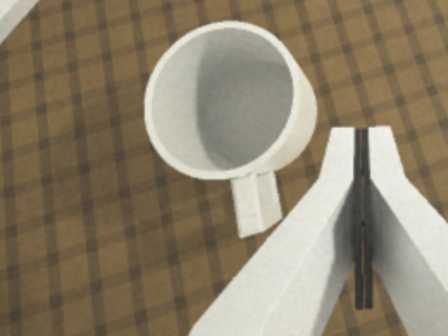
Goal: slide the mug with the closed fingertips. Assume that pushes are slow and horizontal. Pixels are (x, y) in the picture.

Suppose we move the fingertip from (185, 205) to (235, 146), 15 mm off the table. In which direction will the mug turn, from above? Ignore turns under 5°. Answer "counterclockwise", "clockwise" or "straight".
straight
